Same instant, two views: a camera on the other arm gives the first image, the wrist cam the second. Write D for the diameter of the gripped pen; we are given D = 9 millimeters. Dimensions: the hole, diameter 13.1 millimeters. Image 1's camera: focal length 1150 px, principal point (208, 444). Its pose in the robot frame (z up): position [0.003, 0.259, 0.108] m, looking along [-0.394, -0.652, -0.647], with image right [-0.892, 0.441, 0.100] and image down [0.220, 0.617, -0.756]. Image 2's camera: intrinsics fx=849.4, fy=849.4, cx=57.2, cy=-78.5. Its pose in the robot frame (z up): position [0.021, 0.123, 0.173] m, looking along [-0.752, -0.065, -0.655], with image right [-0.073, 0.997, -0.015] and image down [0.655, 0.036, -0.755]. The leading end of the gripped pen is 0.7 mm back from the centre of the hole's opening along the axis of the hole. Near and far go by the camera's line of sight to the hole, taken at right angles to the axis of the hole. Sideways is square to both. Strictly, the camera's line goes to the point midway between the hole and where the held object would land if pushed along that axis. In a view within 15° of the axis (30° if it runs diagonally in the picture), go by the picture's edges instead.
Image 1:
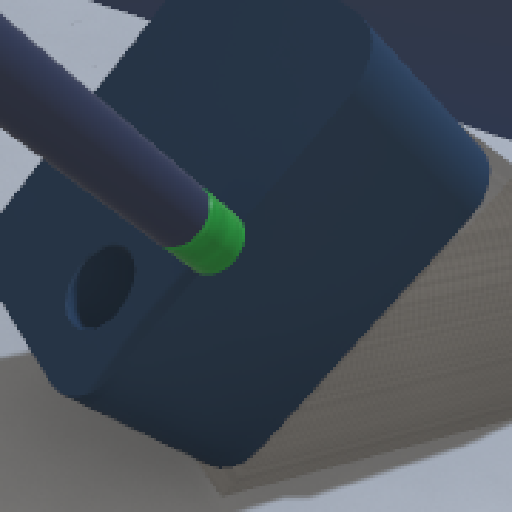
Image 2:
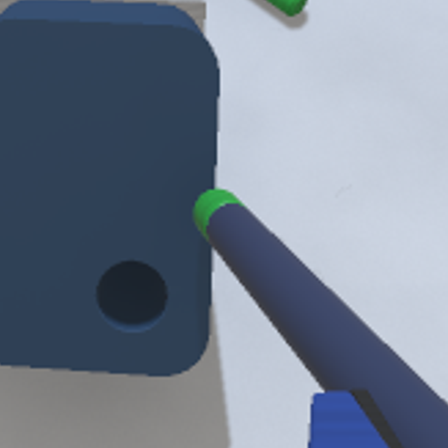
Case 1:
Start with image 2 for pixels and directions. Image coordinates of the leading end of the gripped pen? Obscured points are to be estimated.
(216, 211)
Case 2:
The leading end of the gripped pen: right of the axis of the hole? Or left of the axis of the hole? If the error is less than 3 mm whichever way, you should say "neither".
Right
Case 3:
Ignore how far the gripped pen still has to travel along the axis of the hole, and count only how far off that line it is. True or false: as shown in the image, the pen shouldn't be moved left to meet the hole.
False
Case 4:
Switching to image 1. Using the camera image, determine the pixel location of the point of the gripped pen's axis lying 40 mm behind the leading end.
(25, 92)
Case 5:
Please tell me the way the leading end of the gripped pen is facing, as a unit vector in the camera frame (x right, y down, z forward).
[0.51, 0.26, 0.82]
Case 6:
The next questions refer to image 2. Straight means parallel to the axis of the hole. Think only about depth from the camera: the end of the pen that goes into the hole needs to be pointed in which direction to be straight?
Toward the camera
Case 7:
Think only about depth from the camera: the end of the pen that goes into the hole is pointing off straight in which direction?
Away from the camera
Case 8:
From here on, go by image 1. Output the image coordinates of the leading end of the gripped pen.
(218, 245)
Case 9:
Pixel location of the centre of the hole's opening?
(99, 286)
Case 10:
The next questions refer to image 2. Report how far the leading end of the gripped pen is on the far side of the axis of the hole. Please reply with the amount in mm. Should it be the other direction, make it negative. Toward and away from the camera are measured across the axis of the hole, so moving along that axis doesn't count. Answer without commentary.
-13.7
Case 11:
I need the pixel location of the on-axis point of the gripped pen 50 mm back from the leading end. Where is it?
(325, 334)
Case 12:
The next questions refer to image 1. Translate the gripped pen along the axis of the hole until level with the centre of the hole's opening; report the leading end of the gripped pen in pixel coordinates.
(221, 248)
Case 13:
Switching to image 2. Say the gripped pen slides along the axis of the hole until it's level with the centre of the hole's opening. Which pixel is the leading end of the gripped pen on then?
(215, 210)
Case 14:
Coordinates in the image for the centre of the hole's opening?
(132, 296)
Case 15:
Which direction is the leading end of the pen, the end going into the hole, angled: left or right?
left
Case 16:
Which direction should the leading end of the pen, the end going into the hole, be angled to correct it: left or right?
right
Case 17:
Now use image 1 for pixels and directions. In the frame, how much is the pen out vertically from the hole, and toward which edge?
13.6 mm, toward the top edge
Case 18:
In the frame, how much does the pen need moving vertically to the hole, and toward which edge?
13.6 mm, toward the bottom edge
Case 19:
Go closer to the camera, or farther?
Farther.
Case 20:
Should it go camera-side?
No.
